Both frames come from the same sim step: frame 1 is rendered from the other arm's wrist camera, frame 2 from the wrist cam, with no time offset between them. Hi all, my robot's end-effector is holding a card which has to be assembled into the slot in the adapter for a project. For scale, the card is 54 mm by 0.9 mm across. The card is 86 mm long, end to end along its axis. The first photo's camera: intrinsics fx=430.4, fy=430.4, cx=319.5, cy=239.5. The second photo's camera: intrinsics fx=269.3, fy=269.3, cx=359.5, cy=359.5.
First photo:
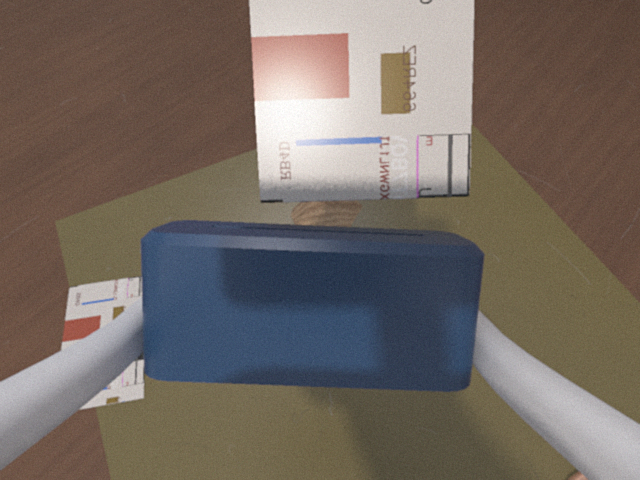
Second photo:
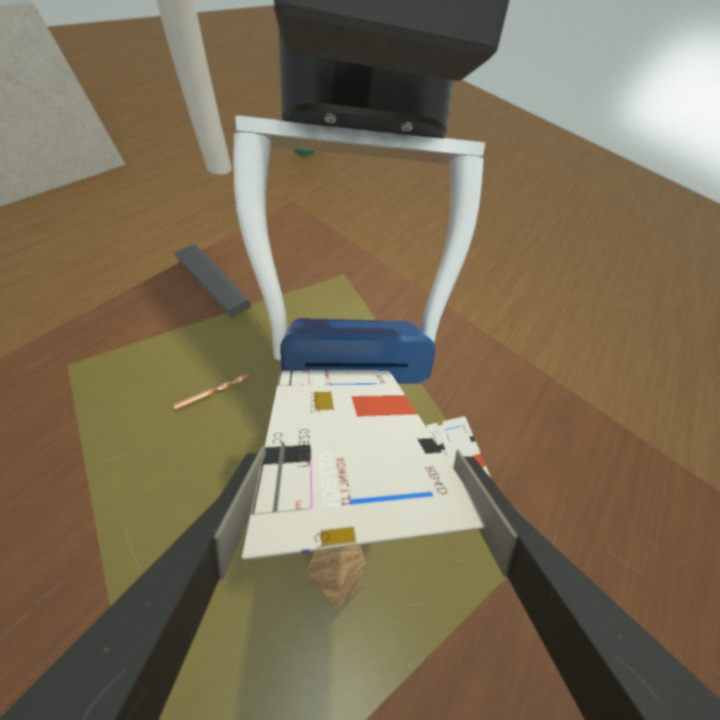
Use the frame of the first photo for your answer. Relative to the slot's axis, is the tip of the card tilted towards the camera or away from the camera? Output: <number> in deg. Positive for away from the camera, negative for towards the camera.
0

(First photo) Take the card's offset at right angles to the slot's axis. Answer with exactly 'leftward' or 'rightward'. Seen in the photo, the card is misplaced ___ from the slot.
rightward

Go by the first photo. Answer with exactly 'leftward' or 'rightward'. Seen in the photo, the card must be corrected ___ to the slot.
leftward

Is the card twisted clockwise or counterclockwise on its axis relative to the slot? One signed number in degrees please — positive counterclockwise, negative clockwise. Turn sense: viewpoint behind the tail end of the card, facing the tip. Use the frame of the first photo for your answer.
-2

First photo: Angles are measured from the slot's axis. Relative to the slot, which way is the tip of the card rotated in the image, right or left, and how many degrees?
Right, 4 degrees

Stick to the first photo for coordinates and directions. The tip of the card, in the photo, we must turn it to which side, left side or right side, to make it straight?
left

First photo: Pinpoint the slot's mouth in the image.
[318, 230]

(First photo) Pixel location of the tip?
[364, 199]

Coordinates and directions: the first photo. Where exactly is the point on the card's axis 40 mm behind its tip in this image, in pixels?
[361, 36]

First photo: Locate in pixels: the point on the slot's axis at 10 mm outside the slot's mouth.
[320, 192]

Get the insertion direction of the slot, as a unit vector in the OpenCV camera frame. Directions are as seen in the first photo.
[-0.04, 0.98, 0.17]

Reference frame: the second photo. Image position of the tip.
[336, 371]

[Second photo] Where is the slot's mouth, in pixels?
[357, 365]

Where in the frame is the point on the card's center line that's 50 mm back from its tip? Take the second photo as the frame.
[351, 434]

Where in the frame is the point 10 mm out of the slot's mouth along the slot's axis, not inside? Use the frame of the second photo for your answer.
[359, 373]

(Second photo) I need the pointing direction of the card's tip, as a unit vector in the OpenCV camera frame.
[-0.18, -0.39, 0.91]

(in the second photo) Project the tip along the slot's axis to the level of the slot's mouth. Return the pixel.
[336, 364]

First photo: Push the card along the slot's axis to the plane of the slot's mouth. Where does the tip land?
[362, 232]

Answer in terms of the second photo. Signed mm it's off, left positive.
11.3 mm

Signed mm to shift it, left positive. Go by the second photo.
-11.3 mm

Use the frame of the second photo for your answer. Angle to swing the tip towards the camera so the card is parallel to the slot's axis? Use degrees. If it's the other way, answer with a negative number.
-1

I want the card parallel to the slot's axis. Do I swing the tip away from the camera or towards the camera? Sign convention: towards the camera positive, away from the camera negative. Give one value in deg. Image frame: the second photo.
-1
